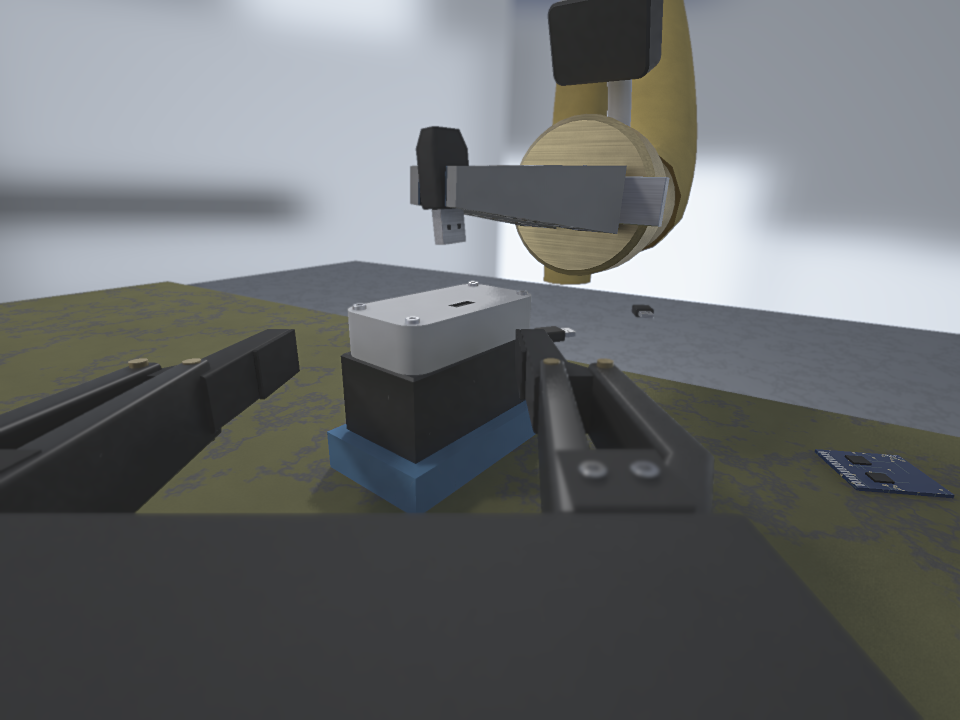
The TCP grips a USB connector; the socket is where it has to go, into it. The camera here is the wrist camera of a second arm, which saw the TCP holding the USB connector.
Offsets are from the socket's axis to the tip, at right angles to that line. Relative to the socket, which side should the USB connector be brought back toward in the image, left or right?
Right

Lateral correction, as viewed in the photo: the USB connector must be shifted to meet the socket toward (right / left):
Right

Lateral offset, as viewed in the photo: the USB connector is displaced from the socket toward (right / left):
Left

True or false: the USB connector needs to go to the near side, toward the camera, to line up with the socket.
False

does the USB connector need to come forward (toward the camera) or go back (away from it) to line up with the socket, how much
back, 17 mm

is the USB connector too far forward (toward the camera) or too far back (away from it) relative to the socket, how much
too far forward, 17 mm

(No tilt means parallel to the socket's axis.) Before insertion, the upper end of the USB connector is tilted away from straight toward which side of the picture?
Left
